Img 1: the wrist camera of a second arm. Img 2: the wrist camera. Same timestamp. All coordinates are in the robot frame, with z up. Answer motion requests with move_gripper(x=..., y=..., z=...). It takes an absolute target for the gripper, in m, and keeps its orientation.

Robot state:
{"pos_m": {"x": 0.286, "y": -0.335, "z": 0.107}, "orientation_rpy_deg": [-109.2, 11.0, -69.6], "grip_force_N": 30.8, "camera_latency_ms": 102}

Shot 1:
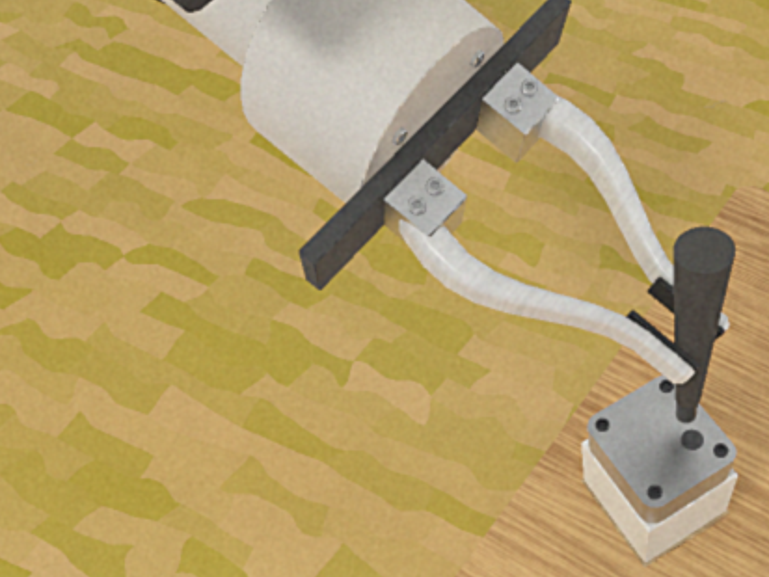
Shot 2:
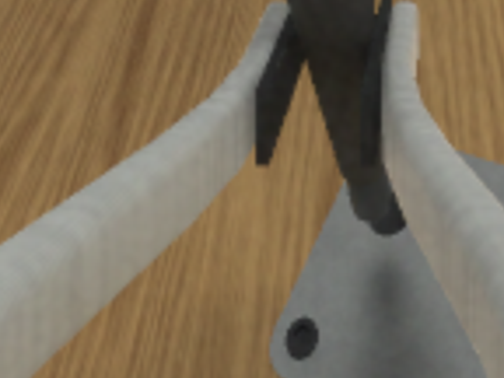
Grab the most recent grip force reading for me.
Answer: 30.8 N

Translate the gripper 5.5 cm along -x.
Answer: move_gripper(x=0.231, y=-0.335, z=0.107)
